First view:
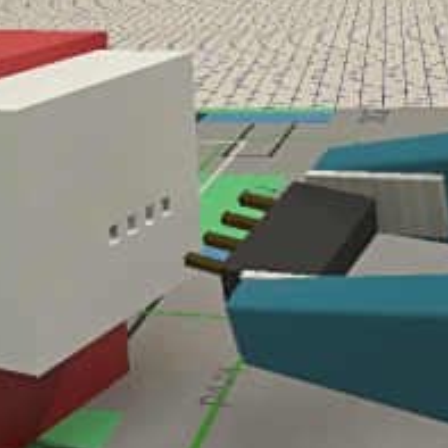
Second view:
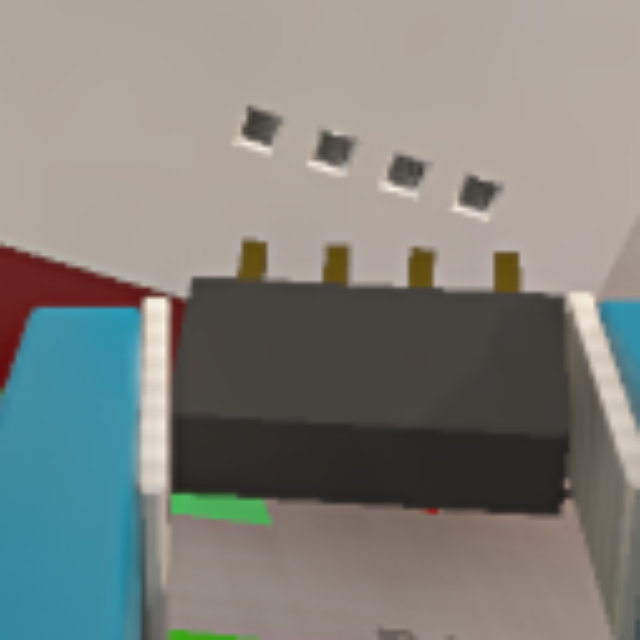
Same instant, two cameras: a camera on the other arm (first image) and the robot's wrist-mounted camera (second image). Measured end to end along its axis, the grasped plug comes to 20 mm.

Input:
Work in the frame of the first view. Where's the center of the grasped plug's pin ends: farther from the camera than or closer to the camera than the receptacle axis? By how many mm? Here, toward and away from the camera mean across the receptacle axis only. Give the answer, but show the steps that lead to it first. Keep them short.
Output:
The first view: leading end at (214, 227), receptacle at (141, 219)
The second view: leading end at (380, 256), receptacle at (369, 164)
Let g be the gap along the axis, d the offset away from the first view's camera, and s the offset downward in the first view
s ≈ 0.1 mm
In the first view it looks 10.5 mm out along the axis: 0.87 g + 0.5 d = 10.5
In the second view it looks -0.1 mm across the axis (right is positive): 0.69 d - 0.73 s = -0.1
Solving: g = 12.1 mm, d = 0.0 mm
Answer: 0.0 mm
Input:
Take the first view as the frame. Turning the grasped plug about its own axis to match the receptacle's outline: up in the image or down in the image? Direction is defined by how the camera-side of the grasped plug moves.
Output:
up
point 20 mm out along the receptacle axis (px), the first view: (265, 232)
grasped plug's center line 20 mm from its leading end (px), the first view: (343, 260)
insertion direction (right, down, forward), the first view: [-0.83, -0.08, 0.56]
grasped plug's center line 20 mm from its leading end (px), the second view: (364, 465)
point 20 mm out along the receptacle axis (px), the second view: (390, 323)
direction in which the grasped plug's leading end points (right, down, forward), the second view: [0.13, -0.56, 0.82]
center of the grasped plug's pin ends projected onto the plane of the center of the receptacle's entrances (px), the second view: (368, 165)
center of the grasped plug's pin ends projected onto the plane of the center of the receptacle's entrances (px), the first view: (141, 219)
